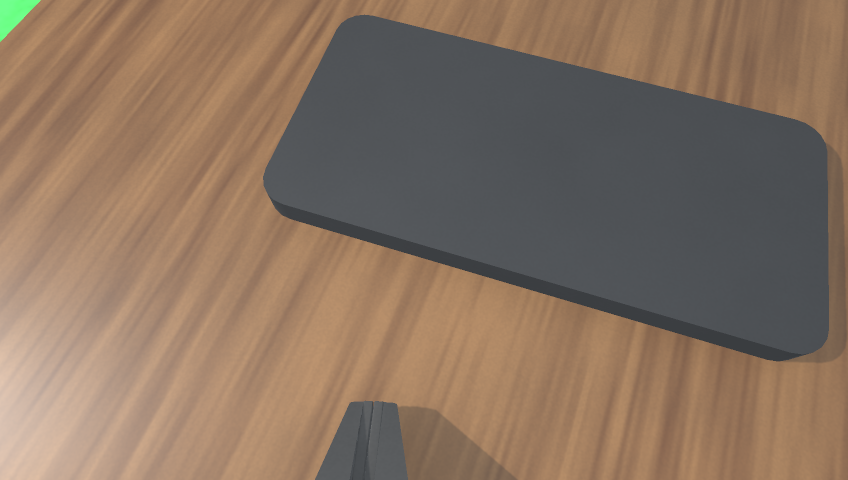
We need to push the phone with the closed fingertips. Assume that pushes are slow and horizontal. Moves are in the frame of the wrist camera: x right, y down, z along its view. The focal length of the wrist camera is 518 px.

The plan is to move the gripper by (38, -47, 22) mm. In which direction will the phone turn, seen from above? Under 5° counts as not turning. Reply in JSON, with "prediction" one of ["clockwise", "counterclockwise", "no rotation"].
{"prediction": "no rotation"}

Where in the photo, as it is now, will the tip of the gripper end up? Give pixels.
(521, 212)
